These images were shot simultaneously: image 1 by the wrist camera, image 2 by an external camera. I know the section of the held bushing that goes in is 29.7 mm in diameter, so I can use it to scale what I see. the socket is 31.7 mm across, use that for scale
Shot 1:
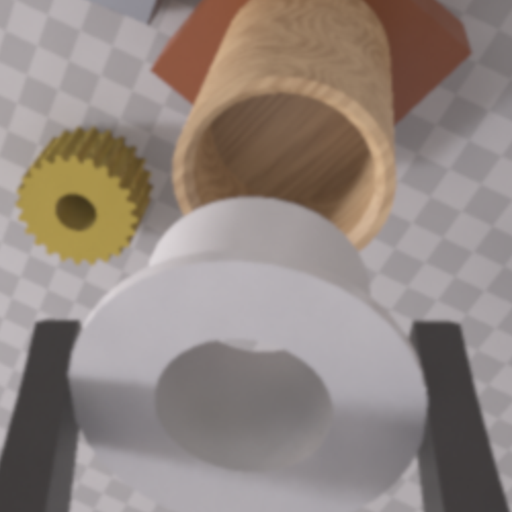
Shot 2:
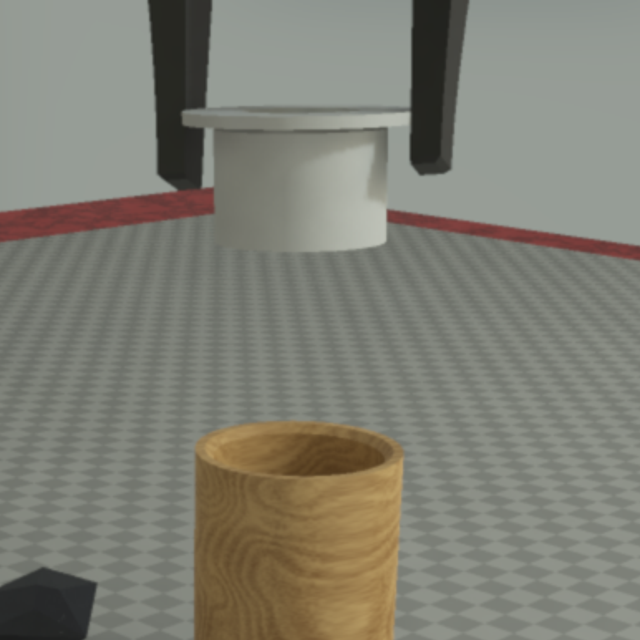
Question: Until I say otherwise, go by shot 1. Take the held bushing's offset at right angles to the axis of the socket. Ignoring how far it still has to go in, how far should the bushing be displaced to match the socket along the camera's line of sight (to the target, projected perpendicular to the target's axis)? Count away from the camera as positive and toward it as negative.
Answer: +3.0 mm

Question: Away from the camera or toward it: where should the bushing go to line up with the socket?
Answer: Away from it

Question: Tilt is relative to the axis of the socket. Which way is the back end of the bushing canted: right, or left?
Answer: It's canted right.

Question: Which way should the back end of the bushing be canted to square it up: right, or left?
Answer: It should be canted left.

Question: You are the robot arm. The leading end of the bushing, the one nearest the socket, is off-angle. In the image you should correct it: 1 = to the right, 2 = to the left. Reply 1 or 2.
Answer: 1
